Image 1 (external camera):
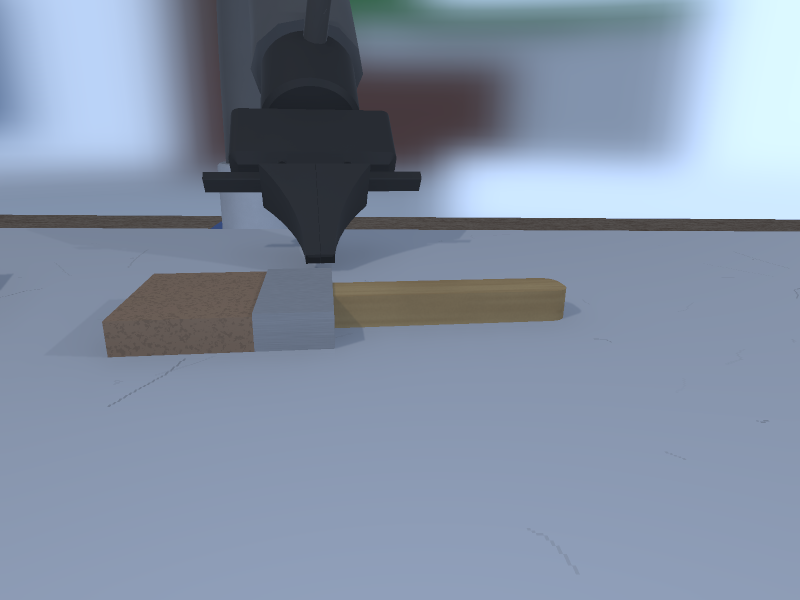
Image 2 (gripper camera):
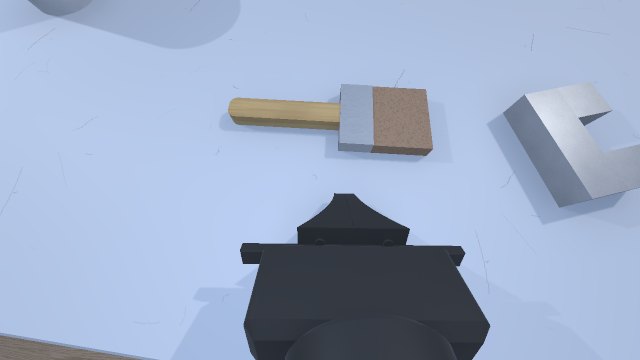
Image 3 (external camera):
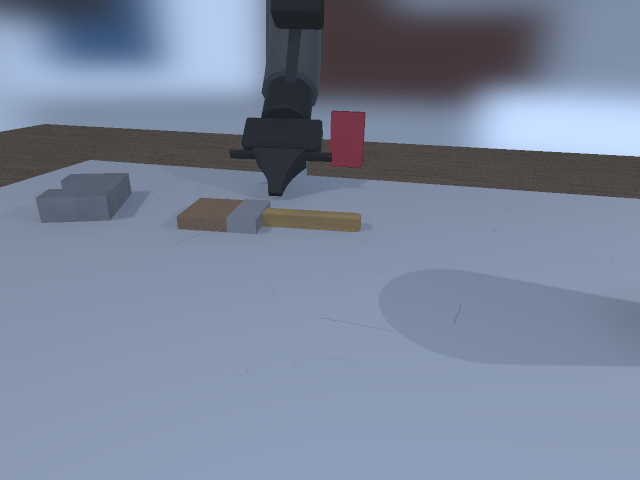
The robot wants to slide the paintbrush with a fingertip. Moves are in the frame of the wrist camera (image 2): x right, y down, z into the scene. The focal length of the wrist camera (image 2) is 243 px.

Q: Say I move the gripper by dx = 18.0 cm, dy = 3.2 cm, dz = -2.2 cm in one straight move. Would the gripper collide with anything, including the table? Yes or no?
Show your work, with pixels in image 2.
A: Path of the gripper's tip: (343, 196) to (634, 250)
Height above the table: 0.6 cm to 1.8 cm
Nothing is in the way.
Answer: No

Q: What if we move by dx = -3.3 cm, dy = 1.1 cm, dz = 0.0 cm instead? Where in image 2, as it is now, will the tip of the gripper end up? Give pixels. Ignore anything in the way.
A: (297, 212)

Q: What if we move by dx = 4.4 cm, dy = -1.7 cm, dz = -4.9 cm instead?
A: (438, 170)

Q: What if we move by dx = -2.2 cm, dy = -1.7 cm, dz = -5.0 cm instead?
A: (310, 171)
